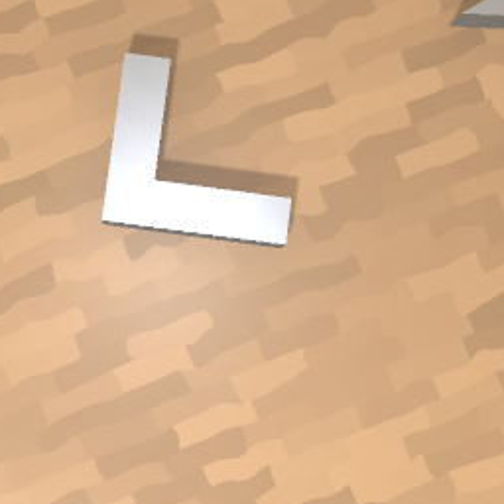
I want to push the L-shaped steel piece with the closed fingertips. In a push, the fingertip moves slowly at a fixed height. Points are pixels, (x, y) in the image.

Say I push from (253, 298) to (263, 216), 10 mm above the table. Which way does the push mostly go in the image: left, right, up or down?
up

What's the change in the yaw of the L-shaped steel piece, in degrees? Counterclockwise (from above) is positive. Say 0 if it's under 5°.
21
